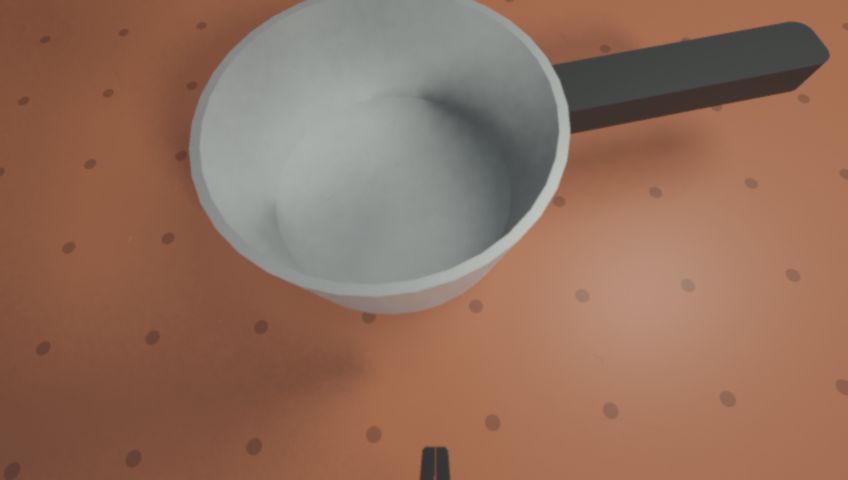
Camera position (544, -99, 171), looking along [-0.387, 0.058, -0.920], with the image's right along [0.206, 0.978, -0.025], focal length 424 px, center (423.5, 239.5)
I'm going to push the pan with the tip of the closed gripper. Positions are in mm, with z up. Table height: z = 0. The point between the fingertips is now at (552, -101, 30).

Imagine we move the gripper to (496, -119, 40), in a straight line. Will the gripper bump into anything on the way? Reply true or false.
true
